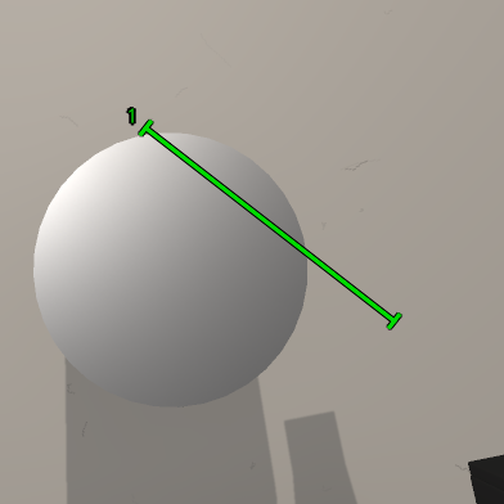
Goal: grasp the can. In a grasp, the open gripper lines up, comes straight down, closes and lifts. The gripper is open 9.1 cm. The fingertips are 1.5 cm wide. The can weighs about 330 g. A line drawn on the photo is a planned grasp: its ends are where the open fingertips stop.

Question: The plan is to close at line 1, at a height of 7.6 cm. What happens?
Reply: It slips out as the fingers close.
